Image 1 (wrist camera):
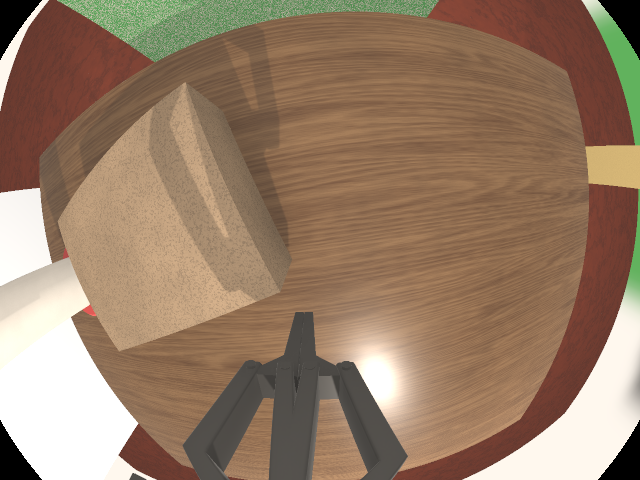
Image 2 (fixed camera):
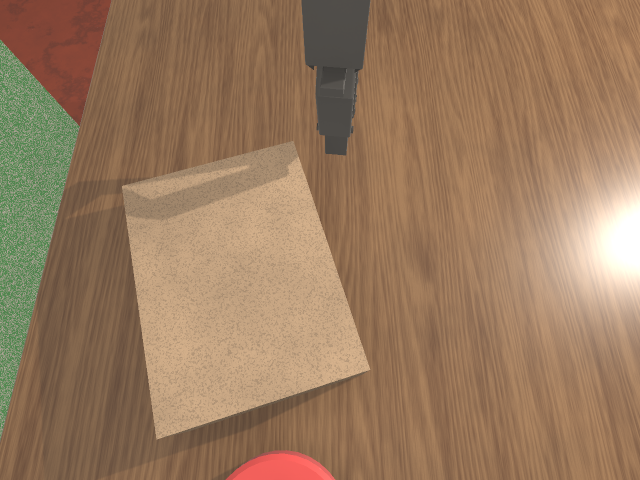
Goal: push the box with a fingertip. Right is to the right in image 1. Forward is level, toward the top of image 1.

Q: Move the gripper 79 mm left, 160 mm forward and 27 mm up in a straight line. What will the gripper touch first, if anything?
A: The box
